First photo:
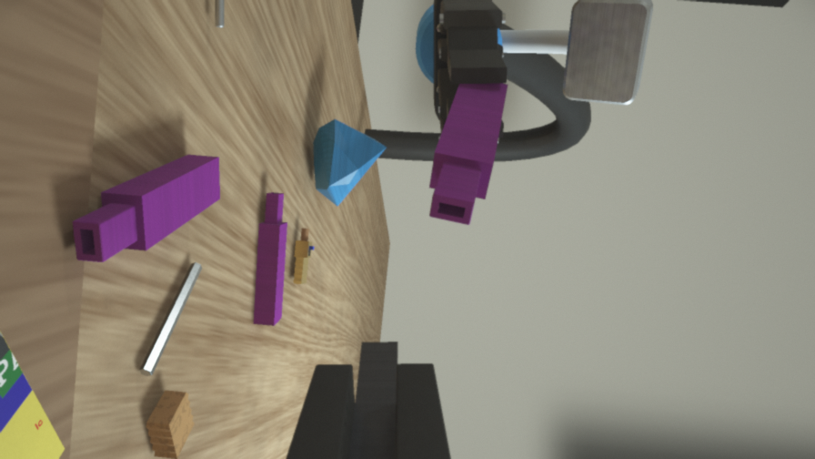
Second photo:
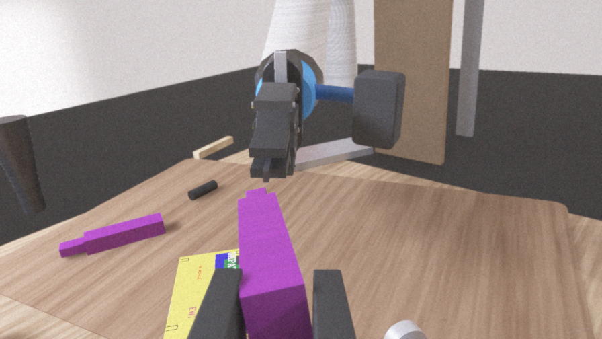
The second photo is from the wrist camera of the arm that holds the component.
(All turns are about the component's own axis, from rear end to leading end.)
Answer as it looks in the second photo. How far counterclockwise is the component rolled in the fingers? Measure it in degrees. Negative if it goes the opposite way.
9

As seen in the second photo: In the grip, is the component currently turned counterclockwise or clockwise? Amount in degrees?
Counterclockwise, 9°

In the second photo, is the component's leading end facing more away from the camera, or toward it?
Away

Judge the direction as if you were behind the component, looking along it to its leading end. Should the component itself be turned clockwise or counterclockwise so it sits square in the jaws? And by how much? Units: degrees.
Clockwise, 9°

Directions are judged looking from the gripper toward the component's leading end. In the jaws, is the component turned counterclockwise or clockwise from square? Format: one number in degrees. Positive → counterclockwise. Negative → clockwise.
9
